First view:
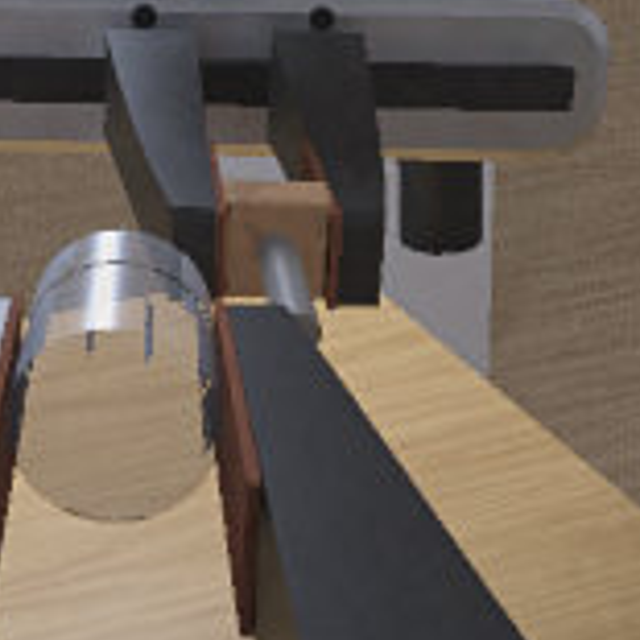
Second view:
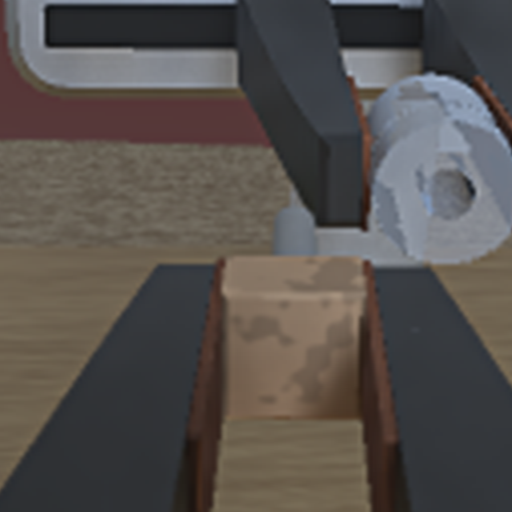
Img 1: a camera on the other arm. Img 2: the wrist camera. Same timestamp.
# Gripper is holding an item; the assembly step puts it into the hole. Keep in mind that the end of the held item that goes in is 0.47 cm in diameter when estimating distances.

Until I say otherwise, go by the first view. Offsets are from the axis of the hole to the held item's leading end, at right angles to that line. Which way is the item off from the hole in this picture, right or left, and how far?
Right, 17 mm

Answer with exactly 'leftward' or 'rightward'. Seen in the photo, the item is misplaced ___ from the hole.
rightward

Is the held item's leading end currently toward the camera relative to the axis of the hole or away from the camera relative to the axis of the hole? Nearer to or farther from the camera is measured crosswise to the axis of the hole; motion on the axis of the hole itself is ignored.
Away
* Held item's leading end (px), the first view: [299, 335]
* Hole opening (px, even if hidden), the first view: [121, 313]
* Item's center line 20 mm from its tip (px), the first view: [280, 264]
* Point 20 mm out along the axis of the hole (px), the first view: [127, 244]
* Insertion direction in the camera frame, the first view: [-0.06, 0.29, -0.95]
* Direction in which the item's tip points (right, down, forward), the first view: [-0.06, 0.29, -0.95]
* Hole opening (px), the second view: [448, 194]
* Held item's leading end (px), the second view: [294, 224]
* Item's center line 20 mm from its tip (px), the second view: [293, 296]
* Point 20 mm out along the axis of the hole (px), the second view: [473, 260]
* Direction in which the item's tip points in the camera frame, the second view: [0.01, -0.30, 0.95]
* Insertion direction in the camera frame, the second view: [0.01, -0.30, 0.95]
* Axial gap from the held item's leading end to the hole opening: 2 mm
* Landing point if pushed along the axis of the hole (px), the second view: [294, 216]
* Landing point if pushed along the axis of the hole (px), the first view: [302, 346]
